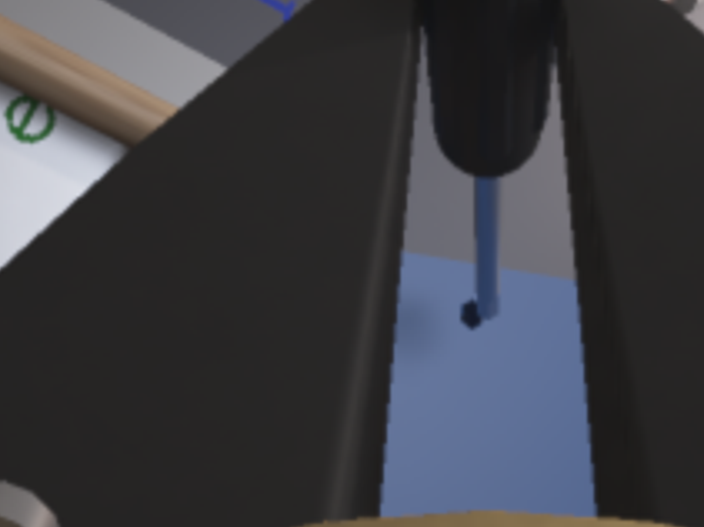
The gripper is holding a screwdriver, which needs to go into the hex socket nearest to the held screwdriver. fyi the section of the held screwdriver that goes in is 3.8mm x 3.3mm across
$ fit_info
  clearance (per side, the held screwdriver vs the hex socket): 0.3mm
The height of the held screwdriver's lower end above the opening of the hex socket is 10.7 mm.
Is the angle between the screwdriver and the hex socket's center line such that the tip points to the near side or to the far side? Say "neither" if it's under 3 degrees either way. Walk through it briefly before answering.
Tip at (488, 308)
50 mm back along its center line: (488, 197)
If it were straight, that would be at (677, 245)
The difference has a component of 134.9 px to the near side
At about 5.94 px/mm, that's 134.9 / 5.94 = 22.7 mm
Its back end leans asin(22.7 / 50) = 27° that way, so its tip points to the far side
=> Far side

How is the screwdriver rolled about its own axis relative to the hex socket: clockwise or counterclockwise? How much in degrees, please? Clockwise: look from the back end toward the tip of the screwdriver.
Can't tell exactly from this view: probably between 30 degrees clockwise and 10 degrees counterclockwise. I'd look again from closer, or from another side.

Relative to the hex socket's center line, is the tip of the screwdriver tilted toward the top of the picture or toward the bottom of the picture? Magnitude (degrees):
Down, 15 degrees

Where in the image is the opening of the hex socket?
(471, 314)

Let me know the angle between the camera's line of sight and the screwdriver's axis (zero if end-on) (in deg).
15 degrees

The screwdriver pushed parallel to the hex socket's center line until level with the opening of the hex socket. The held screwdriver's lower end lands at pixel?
(455, 319)
